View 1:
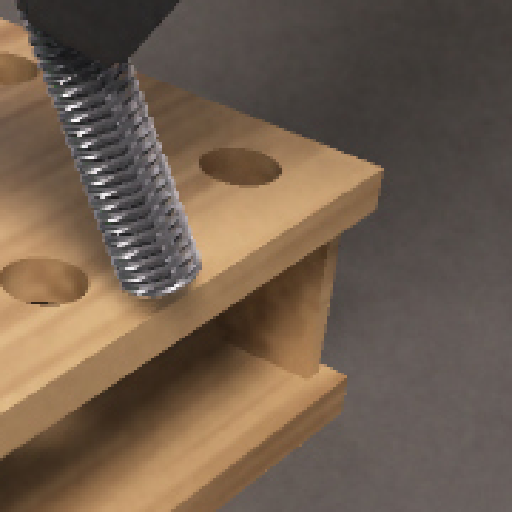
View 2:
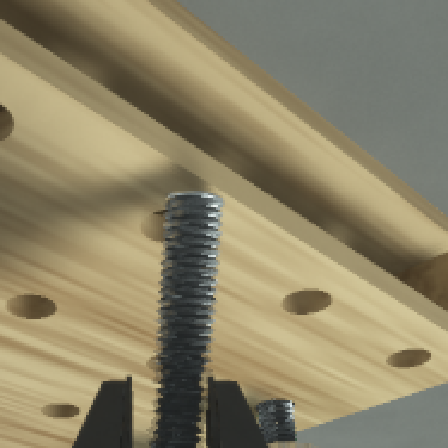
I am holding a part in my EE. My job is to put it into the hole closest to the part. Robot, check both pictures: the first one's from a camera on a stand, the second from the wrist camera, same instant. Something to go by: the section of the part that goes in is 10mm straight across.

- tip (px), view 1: (162, 276)
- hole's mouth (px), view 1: (44, 281)
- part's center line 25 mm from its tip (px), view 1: (92, 86)
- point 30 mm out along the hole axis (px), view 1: (63, 47)
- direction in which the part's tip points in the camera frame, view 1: [0.36, 0.86, 0.35]
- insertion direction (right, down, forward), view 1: [-0.03, 0.89, 0.46]
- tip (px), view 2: (195, 197)
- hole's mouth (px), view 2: (170, 226)
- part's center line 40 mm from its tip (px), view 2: (176, 442)
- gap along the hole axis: 3.1 mm
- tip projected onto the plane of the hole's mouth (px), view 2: (194, 182)
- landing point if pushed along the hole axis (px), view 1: (159, 300)

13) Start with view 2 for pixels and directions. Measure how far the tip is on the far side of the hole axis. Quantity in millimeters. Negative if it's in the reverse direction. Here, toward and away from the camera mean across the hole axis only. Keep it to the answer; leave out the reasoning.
-12.8

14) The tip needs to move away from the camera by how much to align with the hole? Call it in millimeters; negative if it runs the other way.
12.8

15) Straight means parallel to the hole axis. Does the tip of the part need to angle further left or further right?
Further left

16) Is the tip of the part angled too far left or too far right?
Too far right

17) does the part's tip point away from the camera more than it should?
no

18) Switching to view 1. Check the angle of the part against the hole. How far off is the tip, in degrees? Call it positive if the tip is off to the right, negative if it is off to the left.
+23.3°

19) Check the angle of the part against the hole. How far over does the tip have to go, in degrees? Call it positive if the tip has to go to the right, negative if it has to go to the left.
-23.3°

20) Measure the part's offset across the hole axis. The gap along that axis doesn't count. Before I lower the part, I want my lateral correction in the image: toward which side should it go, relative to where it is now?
The left.

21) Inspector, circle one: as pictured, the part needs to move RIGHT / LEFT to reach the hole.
Left
